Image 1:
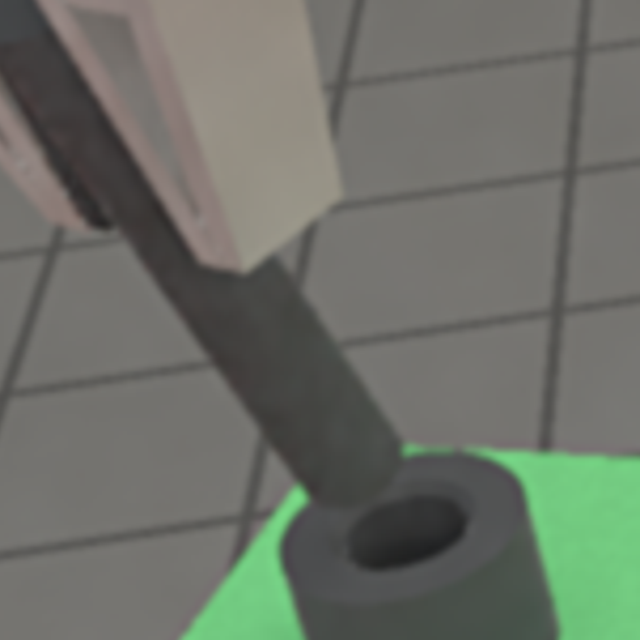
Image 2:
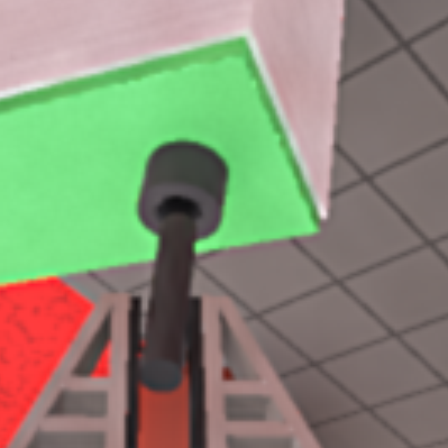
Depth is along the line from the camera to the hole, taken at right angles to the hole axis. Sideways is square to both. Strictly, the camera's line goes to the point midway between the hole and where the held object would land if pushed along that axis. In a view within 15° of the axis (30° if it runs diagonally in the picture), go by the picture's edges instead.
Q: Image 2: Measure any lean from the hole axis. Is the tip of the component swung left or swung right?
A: It's swung left.
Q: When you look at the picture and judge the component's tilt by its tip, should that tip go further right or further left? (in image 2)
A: The tip should go further right.
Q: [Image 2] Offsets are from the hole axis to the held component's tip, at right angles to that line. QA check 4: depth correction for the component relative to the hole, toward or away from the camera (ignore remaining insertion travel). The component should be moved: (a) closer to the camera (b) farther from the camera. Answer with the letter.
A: b
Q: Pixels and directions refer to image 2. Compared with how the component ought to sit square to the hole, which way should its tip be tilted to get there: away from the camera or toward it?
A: Toward it
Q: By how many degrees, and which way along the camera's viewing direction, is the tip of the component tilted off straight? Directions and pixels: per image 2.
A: 15° away from the camera
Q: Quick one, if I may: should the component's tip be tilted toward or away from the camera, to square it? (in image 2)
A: Toward
